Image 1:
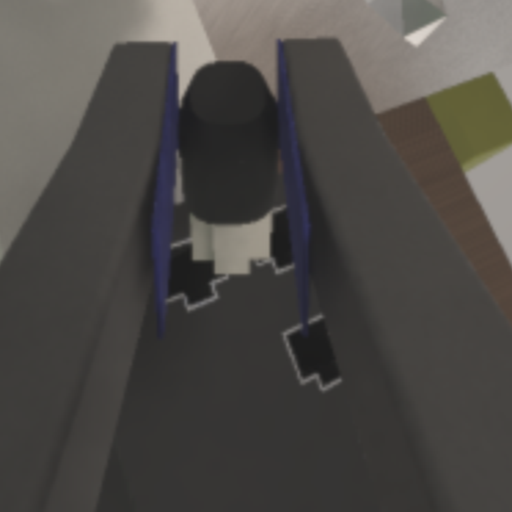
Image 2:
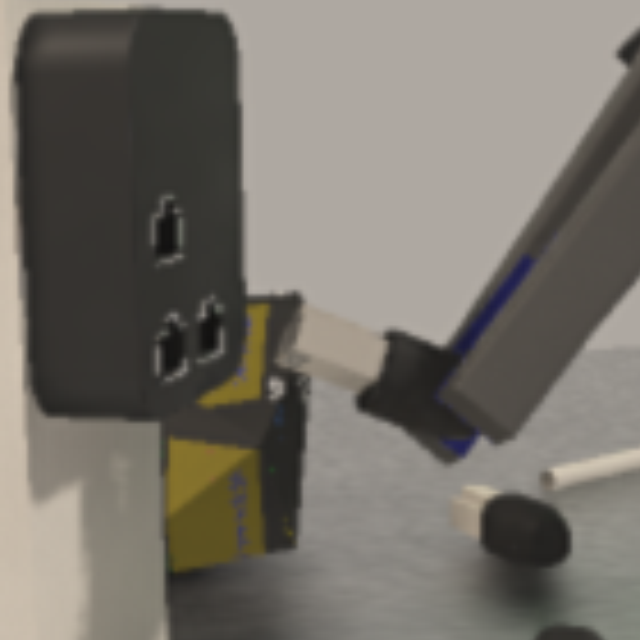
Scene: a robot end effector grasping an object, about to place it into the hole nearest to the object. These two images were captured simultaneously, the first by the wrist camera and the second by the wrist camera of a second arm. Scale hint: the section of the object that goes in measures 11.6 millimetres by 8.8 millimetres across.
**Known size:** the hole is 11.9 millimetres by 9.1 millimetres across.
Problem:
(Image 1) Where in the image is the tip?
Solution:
(231, 239)
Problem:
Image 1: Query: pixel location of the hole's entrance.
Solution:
(189, 265)
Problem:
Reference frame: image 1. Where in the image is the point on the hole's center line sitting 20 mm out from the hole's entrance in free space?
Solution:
(252, 226)
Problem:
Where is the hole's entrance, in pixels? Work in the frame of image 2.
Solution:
(210, 335)
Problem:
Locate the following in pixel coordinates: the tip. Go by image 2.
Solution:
(289, 336)
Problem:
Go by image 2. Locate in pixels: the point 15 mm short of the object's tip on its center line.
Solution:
(372, 368)
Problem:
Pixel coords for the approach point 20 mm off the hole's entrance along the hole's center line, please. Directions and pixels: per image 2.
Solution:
(327, 337)
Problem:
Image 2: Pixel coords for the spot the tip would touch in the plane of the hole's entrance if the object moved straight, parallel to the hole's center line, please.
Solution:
(210, 334)
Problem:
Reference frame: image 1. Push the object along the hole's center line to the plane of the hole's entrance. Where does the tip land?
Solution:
(189, 265)
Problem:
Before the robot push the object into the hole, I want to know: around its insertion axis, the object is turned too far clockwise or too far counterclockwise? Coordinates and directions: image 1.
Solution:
Too far clockwise
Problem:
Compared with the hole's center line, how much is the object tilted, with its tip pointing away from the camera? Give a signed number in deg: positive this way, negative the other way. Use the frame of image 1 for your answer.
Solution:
20
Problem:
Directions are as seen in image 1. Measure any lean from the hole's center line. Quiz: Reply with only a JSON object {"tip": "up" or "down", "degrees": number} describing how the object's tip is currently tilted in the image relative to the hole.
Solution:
{"tip": "down", "degrees": 27}
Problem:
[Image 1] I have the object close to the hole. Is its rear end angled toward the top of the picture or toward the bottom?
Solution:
Top
